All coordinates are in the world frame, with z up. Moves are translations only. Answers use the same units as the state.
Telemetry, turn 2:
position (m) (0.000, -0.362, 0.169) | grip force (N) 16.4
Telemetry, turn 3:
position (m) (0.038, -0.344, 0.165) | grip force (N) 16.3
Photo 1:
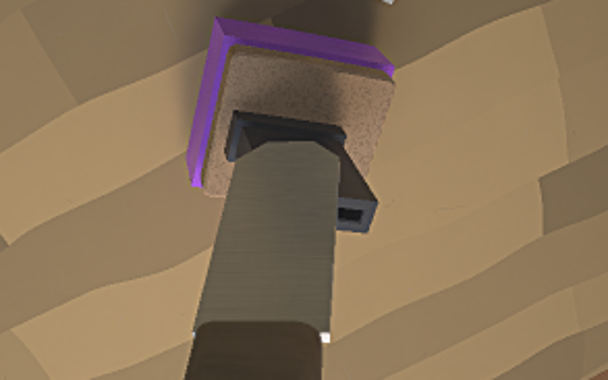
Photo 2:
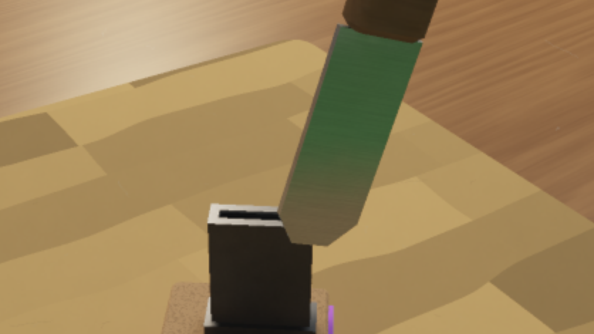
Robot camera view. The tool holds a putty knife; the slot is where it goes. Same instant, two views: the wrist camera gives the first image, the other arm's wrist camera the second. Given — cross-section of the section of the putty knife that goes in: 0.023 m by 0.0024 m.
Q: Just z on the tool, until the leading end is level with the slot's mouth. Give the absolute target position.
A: (0.038, -0.344, 0.160)
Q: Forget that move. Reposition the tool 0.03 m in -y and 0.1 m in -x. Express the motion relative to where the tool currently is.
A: (-0.100, -0.030, 0.000)
